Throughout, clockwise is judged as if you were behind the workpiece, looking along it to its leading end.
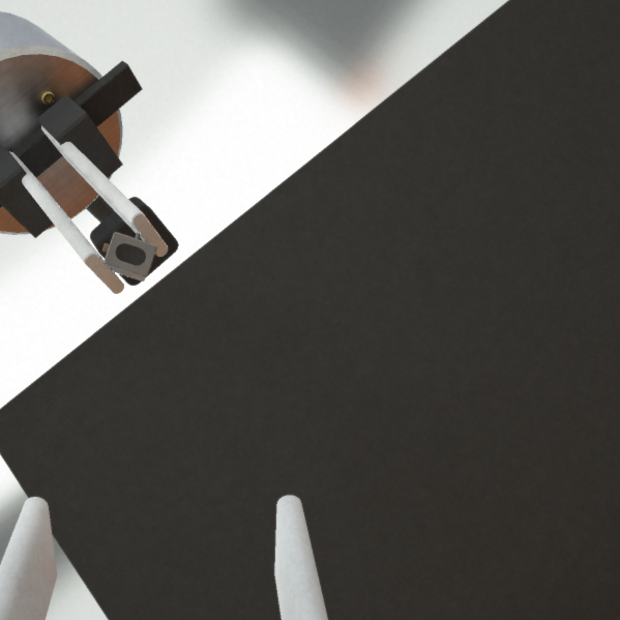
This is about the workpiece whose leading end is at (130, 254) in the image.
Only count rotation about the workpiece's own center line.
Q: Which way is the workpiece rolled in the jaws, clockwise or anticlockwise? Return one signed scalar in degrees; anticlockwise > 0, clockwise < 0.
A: -30.5
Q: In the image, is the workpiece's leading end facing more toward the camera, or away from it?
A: toward
